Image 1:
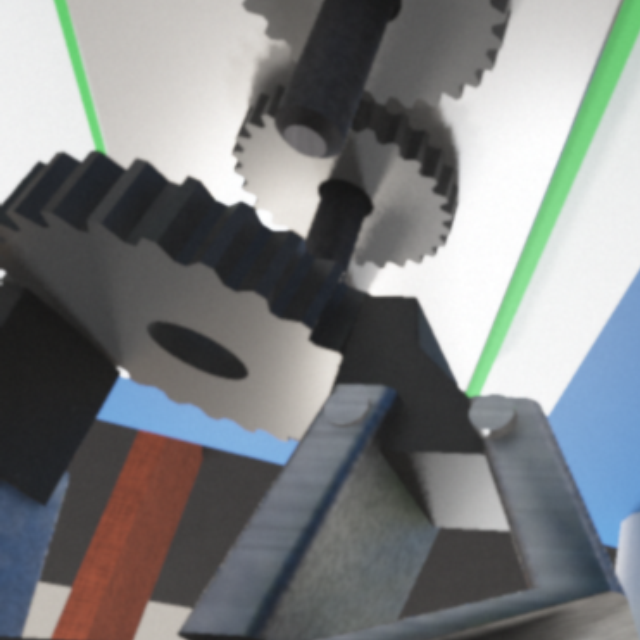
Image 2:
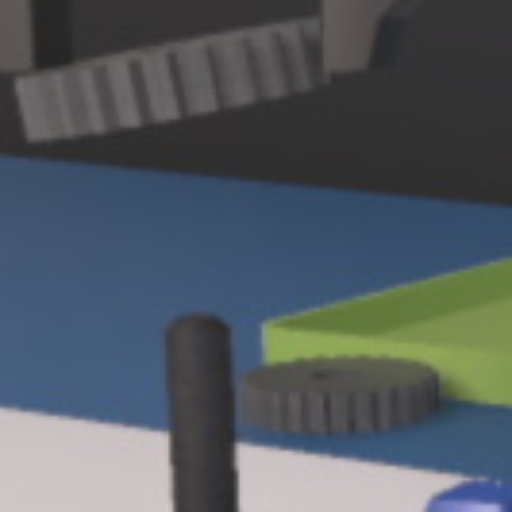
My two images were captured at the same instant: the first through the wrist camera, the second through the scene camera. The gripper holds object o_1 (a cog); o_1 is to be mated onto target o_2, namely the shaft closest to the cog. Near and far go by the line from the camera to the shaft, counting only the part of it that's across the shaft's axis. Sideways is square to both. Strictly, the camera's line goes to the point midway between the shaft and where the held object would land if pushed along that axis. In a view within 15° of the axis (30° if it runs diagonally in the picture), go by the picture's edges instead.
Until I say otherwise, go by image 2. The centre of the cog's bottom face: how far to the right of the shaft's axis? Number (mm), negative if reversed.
1

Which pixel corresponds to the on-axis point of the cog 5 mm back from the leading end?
(182, 73)

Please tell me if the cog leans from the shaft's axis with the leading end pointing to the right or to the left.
Right

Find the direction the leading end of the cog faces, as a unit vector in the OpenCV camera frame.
[0.19, 0.97, 0.16]

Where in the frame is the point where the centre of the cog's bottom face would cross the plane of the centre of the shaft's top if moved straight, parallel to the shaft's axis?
(200, 314)

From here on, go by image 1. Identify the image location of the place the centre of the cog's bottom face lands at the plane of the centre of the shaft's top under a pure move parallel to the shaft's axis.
(299, 131)

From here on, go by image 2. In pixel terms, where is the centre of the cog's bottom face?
(190, 107)

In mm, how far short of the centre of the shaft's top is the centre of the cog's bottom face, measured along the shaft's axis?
30 mm

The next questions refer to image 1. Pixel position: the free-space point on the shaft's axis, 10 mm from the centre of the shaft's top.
(285, 191)

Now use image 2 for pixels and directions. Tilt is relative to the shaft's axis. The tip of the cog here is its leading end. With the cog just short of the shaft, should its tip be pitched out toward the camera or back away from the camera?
Back away from the camera

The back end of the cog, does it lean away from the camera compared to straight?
Yes

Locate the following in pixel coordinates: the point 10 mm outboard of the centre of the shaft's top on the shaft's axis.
(193, 248)

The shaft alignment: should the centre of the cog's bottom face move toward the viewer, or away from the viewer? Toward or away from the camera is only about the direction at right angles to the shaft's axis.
Toward

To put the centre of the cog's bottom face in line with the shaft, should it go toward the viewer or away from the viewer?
Toward

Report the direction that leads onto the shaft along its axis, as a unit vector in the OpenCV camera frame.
[0.01, 0.98, 0.19]

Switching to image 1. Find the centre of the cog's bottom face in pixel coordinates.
(233, 297)

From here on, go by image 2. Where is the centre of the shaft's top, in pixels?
(196, 317)

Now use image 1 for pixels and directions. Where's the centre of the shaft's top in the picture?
(305, 141)
